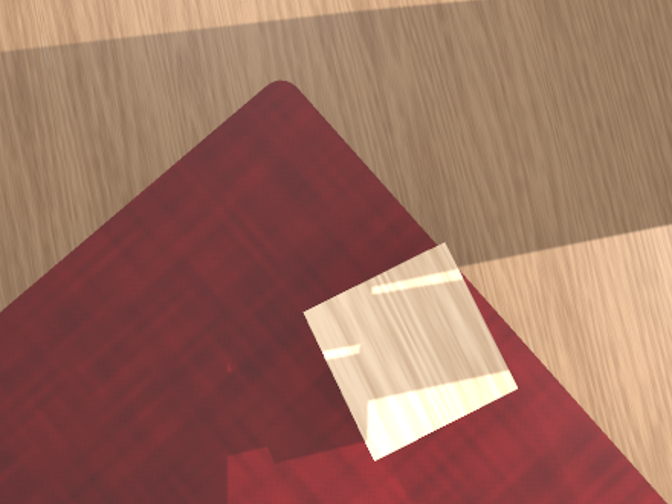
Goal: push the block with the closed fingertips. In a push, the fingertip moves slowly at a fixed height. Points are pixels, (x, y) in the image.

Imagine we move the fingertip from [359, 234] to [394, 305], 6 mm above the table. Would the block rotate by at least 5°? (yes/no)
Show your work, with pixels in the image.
In the image, it goes mostly down.
The center of mass is at [411, 345].
The push's line passes through the center of mass.
Pushing down, through the center of mass, slides it with almost no turn.
Answer: no
